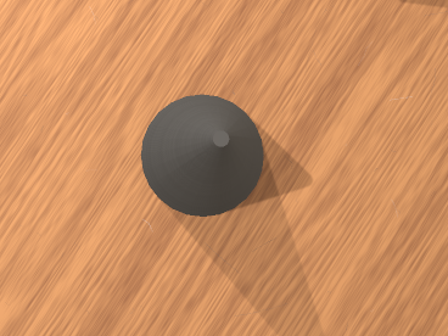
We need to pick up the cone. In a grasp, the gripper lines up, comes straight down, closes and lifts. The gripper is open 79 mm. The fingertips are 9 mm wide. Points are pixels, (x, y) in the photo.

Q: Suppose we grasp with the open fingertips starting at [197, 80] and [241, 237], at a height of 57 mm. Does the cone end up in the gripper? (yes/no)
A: yes
